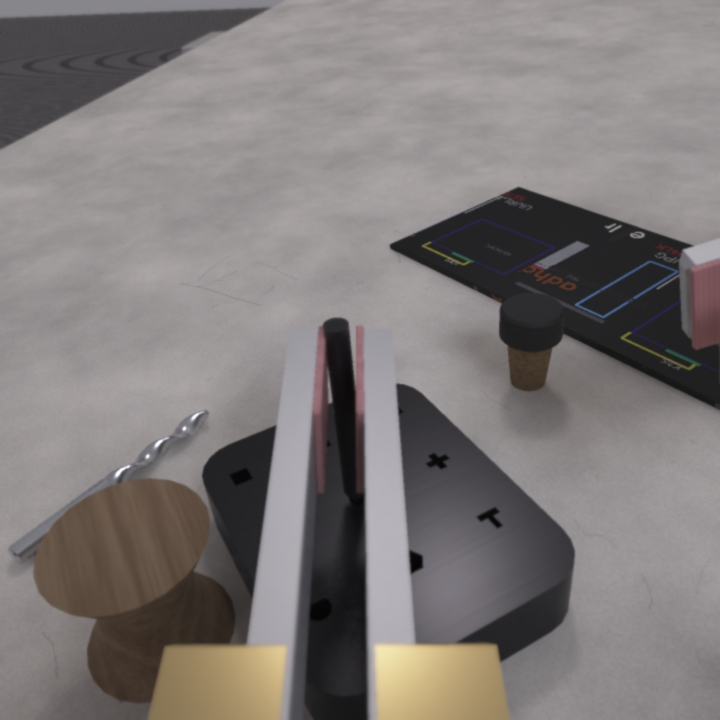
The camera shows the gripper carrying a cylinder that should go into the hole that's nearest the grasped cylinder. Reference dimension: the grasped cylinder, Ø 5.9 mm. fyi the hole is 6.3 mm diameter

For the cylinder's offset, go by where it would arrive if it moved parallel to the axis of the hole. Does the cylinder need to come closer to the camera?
No.

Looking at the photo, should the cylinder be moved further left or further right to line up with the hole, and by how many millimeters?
Further right, 1.2 mm

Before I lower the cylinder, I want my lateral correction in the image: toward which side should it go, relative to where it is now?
The right.
